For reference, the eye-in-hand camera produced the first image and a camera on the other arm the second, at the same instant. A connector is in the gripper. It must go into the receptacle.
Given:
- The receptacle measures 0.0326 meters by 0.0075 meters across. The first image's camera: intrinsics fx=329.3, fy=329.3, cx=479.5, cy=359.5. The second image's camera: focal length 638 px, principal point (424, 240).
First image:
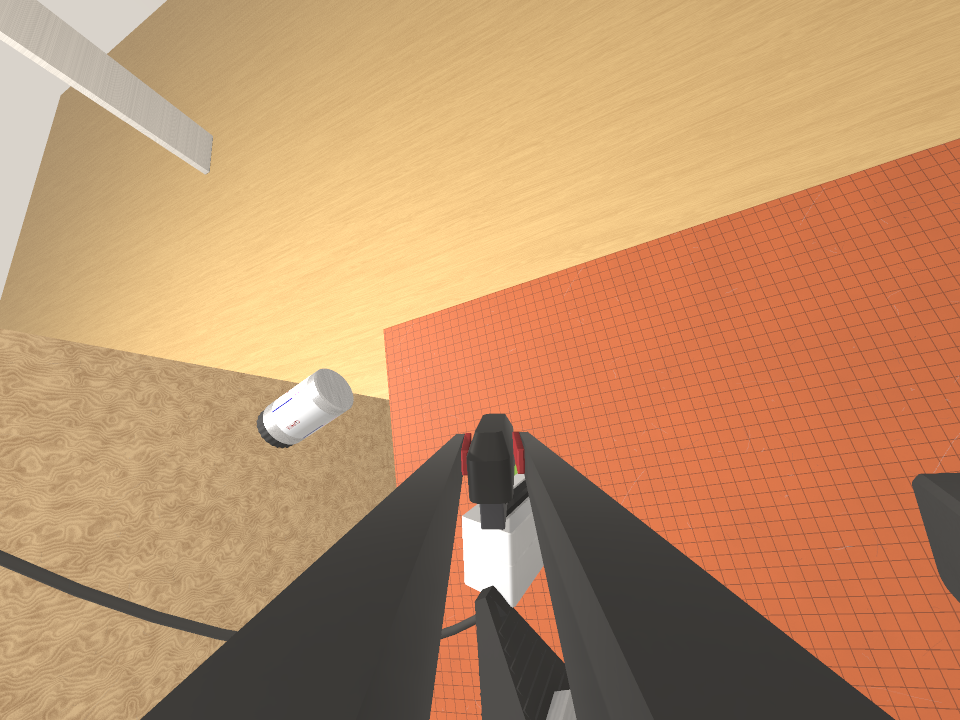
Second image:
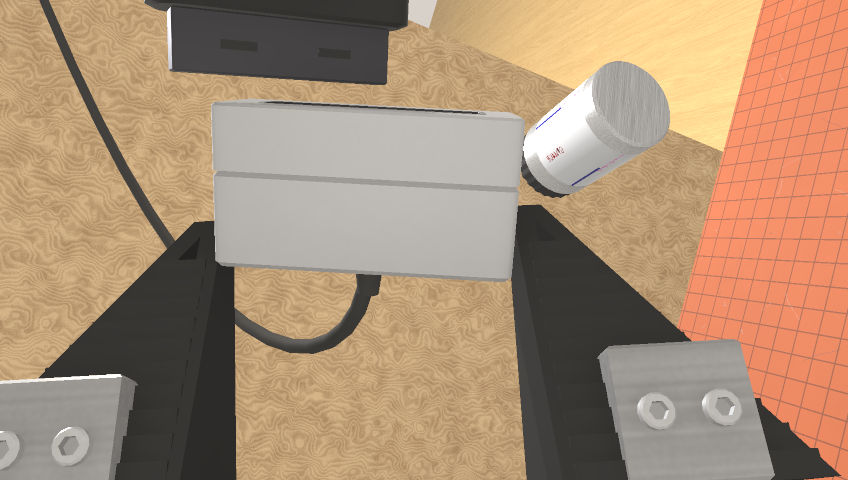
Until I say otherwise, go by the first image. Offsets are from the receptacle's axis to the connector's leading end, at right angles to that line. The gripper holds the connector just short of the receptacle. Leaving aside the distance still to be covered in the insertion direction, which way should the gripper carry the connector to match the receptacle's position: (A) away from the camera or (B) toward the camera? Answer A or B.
A
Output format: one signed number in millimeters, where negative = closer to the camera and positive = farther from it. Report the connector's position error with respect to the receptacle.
-12
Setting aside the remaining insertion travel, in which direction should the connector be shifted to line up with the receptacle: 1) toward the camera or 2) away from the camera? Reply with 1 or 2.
2
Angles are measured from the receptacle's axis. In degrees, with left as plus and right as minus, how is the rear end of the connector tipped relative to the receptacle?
+1.8°
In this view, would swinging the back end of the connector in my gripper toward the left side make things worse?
Yes
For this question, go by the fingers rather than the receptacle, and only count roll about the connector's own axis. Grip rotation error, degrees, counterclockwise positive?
-5.7°
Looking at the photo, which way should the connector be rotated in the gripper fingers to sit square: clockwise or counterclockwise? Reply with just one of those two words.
counterclockwise
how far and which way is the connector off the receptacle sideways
7 mm left
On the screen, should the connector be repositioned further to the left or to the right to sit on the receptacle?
It should be repositioned further to the right.
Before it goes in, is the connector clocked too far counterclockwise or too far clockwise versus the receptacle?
counterclockwise
